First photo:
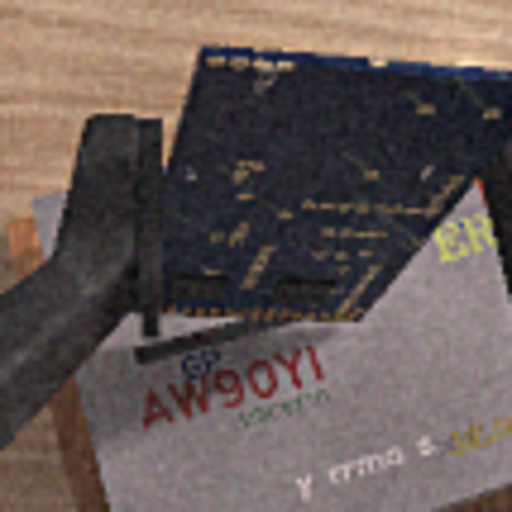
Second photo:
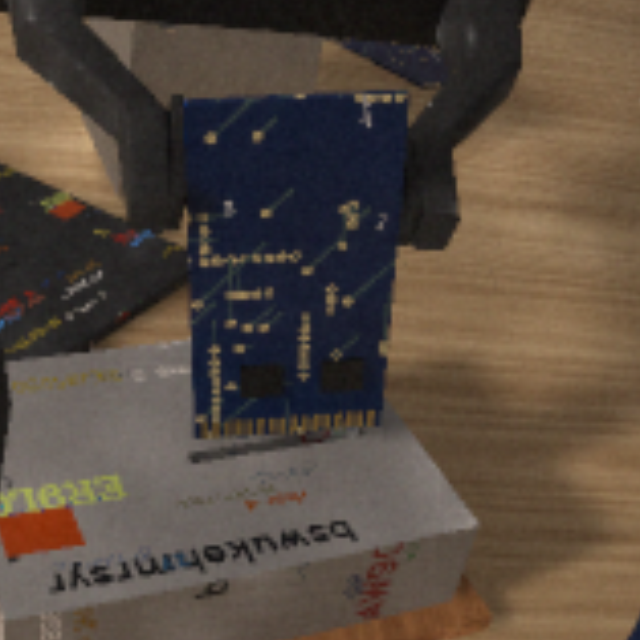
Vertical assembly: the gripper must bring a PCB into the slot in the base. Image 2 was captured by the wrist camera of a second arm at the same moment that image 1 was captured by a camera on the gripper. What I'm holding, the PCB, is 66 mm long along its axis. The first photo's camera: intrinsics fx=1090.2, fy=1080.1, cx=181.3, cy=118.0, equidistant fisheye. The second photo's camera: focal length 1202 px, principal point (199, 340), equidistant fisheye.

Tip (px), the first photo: (245, 314)
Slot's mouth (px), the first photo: (250, 325)
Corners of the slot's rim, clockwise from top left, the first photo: (132, 348), (359, 285), (365, 302), (137, 366)
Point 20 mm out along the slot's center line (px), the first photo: (259, 281)
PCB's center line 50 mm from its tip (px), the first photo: (337, 150)
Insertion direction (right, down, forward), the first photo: [0.00, 0.47, 0.88]
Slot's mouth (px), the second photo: (278, 444)
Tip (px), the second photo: (287, 430)
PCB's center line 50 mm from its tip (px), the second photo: (295, 190)
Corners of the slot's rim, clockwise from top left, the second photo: (186, 453), (359, 425), (366, 434), (191, 463)
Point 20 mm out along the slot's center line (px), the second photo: (296, 355)
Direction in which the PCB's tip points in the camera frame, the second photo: [0.02, 0.79, 0.62]
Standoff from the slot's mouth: 3.8 mm
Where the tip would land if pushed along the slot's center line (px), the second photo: (284, 446)
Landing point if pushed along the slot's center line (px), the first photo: (244, 321)
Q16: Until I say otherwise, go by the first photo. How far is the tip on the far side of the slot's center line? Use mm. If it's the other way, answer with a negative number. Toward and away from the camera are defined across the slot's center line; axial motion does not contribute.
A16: 0.4
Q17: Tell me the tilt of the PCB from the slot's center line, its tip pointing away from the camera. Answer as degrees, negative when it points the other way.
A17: -4
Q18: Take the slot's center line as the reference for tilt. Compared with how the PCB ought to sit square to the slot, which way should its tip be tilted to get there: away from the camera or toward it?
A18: Away from the camera
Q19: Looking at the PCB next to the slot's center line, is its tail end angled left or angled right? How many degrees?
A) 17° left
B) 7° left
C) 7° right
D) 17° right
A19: C
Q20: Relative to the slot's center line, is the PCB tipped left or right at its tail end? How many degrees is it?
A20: Right, 7°
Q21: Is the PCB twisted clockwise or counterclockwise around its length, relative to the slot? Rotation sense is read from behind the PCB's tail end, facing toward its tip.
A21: Clockwise
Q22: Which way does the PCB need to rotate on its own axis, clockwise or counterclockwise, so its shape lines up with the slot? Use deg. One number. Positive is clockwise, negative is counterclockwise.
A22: -16
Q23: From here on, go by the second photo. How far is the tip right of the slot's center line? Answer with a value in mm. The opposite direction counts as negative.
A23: 1.1
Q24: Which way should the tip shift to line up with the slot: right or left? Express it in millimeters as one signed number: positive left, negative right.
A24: 1.1
